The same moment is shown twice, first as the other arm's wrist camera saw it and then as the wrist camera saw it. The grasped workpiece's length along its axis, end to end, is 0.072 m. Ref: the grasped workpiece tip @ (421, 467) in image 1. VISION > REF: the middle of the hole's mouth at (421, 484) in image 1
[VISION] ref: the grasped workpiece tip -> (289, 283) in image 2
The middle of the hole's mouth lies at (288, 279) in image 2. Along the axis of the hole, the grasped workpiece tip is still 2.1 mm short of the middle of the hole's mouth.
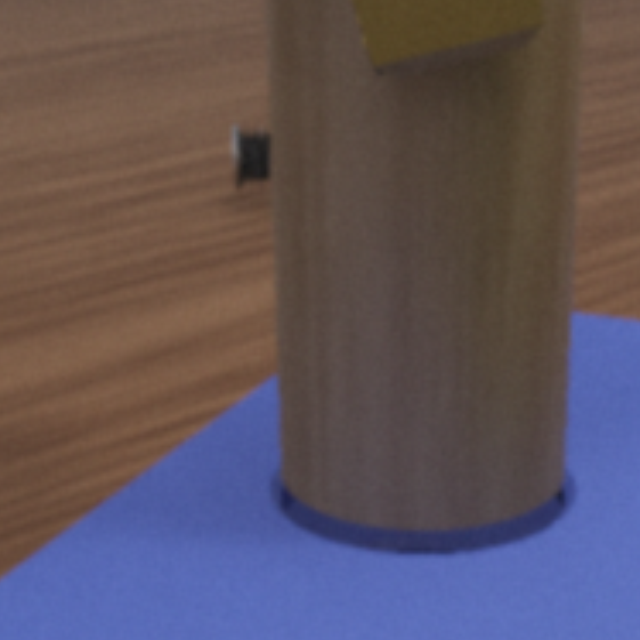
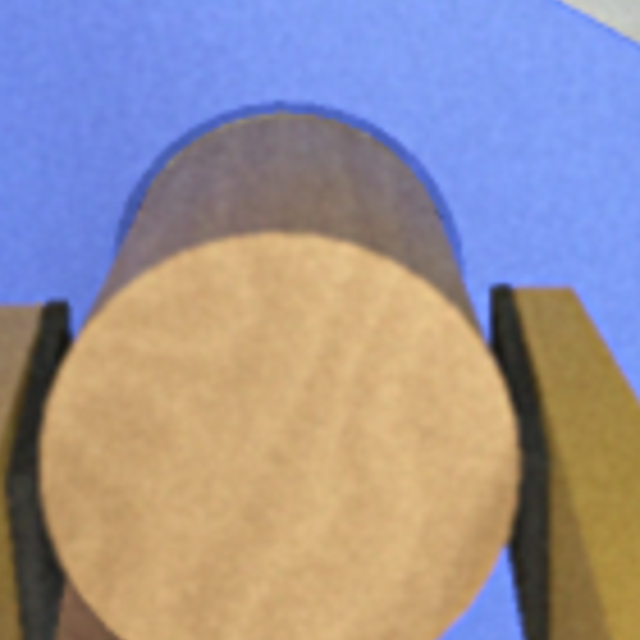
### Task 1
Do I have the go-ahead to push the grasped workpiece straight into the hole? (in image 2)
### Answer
Yes. It's lined up and straight, so push it straight in.
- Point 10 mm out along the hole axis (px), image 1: (422, 398)
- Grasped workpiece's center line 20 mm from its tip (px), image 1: (422, 289)
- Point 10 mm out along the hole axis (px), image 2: (287, 298)
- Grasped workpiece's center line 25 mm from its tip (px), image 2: (286, 333)
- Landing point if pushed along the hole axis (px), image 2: (289, 279)
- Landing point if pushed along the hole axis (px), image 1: (421, 485)
